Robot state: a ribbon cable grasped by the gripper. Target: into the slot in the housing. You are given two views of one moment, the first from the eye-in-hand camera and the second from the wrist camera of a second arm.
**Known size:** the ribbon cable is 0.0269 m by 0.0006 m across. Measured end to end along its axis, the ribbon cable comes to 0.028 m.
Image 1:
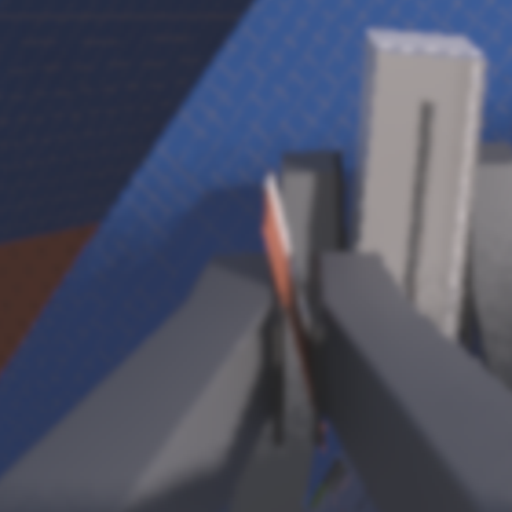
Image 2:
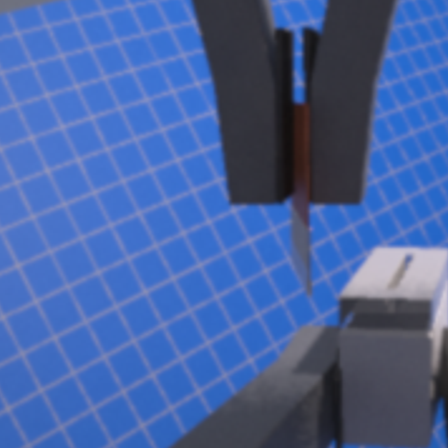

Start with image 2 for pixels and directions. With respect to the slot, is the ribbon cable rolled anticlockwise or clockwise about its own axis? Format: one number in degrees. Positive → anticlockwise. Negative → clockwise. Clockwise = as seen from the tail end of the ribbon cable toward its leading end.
+18
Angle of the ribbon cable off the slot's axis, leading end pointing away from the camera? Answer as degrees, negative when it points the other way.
0
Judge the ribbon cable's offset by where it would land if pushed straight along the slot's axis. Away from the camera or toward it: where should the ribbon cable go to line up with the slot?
Away from it
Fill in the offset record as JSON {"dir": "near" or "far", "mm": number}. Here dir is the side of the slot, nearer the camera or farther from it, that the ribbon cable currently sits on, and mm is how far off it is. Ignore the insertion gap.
{"dir": "near", "mm": 6}
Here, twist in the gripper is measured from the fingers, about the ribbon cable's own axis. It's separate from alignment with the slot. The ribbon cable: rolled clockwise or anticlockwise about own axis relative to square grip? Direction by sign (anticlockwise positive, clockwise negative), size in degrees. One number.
+13
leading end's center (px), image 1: (294, 268)
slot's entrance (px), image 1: (417, 210)
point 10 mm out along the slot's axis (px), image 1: (425, 231)
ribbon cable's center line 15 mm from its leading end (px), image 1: (295, 305)
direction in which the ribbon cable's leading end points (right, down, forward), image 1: [0.01, -0.23, 0.97]
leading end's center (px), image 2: (300, 277)
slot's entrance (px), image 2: (400, 269)
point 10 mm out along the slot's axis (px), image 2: (401, 210)
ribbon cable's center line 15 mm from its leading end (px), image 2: (299, 184)
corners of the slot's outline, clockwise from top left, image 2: (405, 254), (413, 254), (395, 288), (385, 288)
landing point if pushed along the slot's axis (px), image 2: (300, 278)
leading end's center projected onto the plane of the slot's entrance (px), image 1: (294, 268)
